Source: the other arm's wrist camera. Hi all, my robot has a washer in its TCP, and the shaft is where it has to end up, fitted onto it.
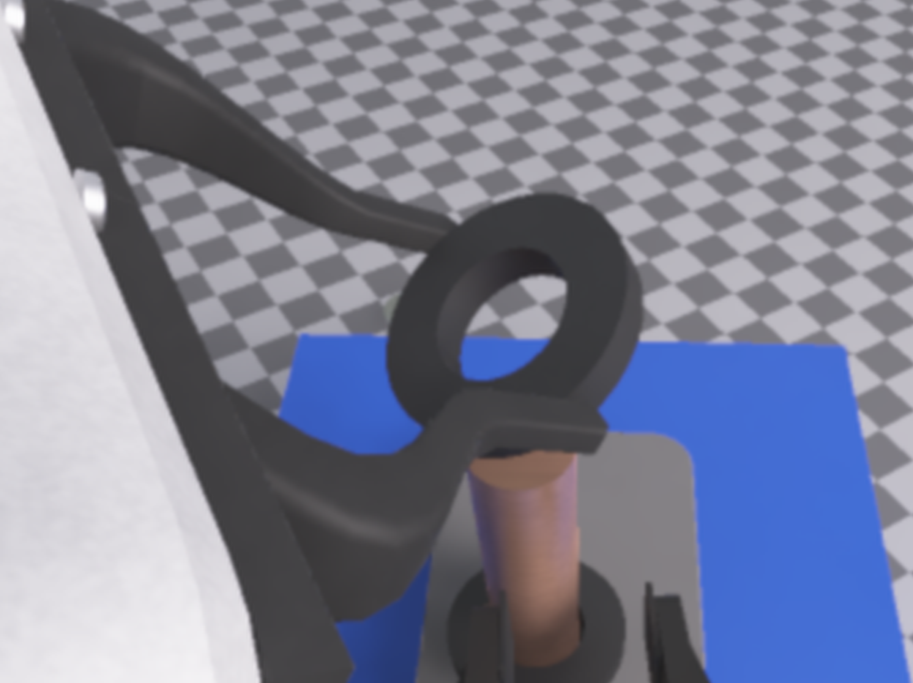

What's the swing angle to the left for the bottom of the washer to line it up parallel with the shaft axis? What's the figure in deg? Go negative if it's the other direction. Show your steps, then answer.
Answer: Bottom at (521, 338)
10 mm back along its center line: (487, 298)
If it were straight, that would be at (517, 281)
The difference has a component of 31.5 px to the left
At about 7.19 px/mm, that's 31.5 / 7.19 = 4.4 mm
Its upper end leans asin(4.4 / 10) = 26° that way, so its bottom points to the right
So: 26

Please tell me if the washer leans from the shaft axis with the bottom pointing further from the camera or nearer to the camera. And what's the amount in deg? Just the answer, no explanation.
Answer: Further, 11°

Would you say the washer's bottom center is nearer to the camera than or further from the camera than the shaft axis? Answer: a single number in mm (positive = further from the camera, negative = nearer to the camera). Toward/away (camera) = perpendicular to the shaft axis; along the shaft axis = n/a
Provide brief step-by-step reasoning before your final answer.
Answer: Bottom at (521, 338), shaft at (519, 446)
Gap along the axis ≈ 18.3 mm
Pushed straight on, it lands at (528, 426)
Its miss has a component of 19.5 px further from the camera
Scale that way ≈ 4.45 px/mm
Offset = 19.5 / 4.45 = 4.4 mm
So: 4.4
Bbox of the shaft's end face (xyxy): [463, 406, 575, 489]
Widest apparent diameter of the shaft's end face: 113 px
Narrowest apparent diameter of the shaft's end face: 84 px
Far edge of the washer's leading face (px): (502, 239)
